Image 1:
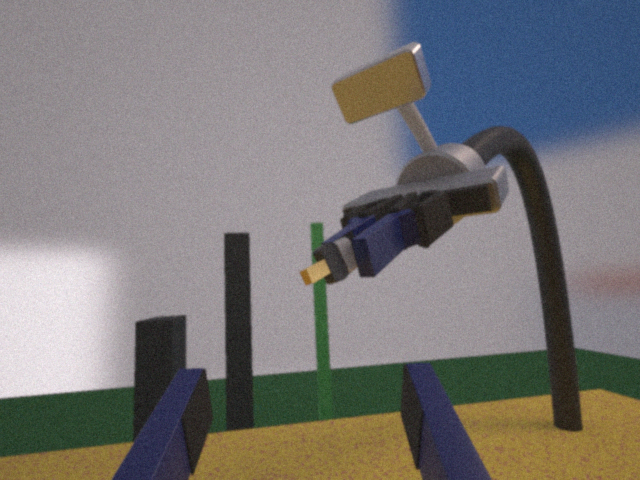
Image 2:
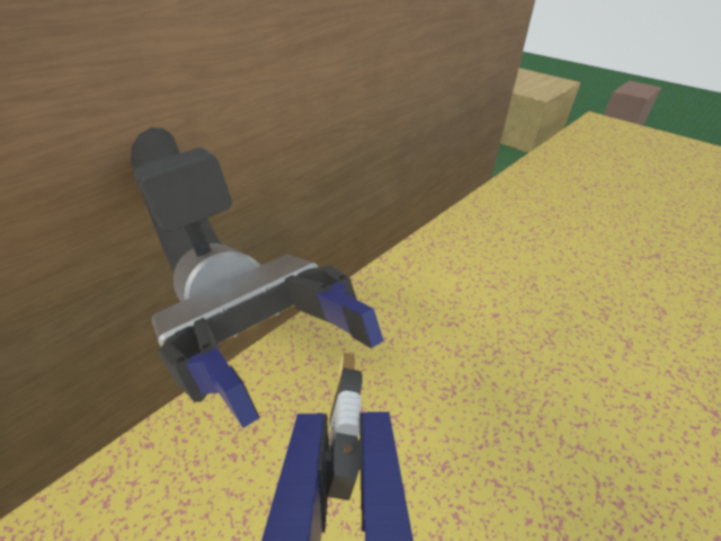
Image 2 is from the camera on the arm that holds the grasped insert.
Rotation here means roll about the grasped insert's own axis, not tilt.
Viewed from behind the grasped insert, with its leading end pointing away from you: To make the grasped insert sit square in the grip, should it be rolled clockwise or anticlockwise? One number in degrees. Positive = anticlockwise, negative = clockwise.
15

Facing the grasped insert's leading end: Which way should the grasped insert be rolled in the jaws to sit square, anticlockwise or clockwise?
clockwise

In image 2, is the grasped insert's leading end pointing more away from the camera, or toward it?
away
